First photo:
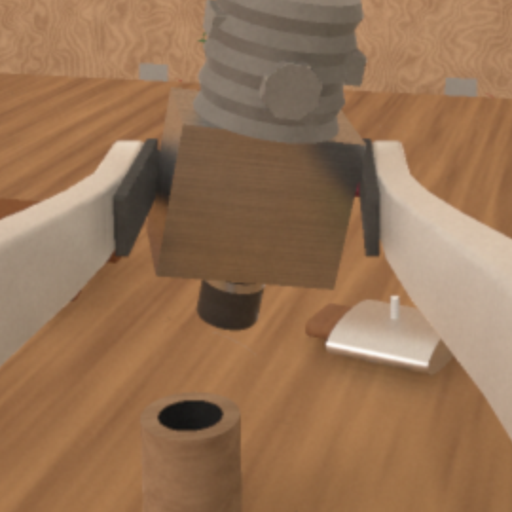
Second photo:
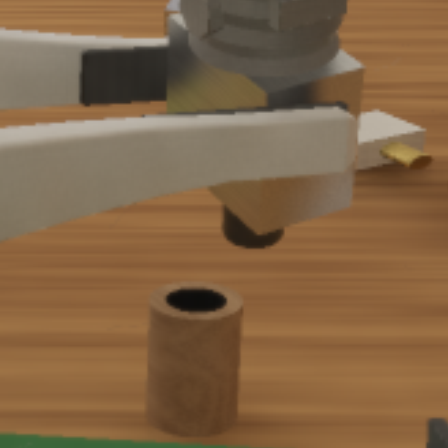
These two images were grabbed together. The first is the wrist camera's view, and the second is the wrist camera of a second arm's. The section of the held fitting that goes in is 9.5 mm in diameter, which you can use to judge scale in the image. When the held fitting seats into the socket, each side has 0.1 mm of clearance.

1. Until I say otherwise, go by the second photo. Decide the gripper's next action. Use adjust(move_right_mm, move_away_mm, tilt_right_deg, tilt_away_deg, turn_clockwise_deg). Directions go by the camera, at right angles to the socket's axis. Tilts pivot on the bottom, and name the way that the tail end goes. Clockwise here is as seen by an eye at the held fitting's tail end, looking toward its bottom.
adjust(-8.2, 2.4, 0, 12, 0)

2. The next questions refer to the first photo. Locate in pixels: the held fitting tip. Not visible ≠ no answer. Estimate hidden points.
(226, 315)

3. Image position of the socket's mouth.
(190, 415)

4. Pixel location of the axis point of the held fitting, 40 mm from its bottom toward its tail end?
(276, 65)

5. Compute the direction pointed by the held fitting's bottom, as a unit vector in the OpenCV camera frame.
[-0.20, 0.94, 0.26]

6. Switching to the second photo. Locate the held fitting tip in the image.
(252, 232)

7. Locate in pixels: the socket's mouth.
(196, 300)

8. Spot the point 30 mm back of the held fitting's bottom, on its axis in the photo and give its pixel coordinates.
(263, 55)

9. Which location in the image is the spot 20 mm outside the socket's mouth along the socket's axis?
(200, 179)

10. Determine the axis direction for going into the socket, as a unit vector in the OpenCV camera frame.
[-0.01, 0.91, 0.42]

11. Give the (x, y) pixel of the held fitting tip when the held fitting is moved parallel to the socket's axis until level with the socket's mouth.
(248, 308)

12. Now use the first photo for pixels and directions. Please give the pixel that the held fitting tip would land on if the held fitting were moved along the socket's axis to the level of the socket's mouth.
(228, 393)

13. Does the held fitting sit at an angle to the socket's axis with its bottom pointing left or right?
Left

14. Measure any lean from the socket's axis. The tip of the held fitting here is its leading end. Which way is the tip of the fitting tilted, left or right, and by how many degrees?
Left, 11 degrees
